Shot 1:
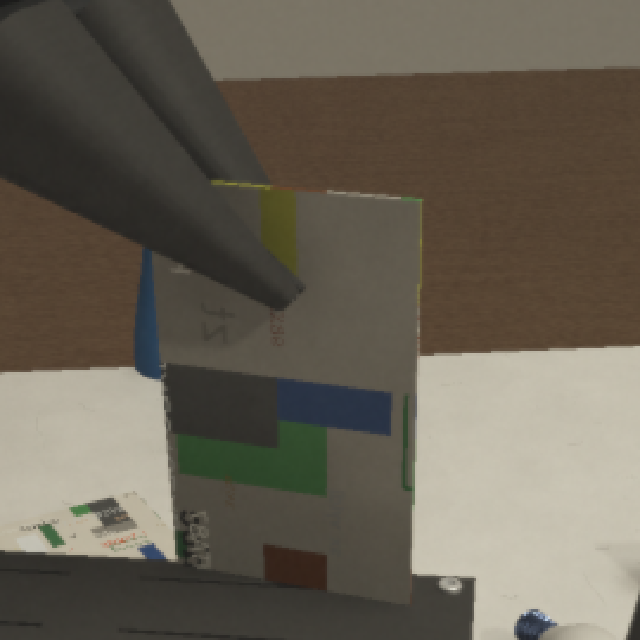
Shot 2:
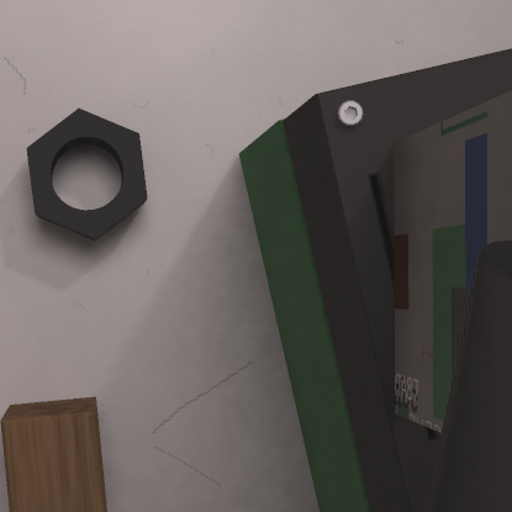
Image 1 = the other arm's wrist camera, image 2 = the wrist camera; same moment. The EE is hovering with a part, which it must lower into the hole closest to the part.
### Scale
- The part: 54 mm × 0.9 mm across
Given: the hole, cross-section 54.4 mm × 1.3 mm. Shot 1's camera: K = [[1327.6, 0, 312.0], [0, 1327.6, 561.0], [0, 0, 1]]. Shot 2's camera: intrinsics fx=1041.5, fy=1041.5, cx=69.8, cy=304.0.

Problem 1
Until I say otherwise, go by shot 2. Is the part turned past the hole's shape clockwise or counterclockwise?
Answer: clockwise

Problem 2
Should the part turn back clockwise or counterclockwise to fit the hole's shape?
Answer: counterclockwise

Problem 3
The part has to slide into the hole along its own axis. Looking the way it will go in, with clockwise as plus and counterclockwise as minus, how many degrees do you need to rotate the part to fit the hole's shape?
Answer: -12°

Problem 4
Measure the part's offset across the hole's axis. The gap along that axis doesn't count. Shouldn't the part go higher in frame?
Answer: No

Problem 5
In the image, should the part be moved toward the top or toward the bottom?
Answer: Bottom

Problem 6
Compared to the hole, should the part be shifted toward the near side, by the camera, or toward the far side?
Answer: Toward the far side, 1.8 mm.

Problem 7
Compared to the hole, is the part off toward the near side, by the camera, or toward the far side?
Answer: Toward the near side, 1.8 mm.
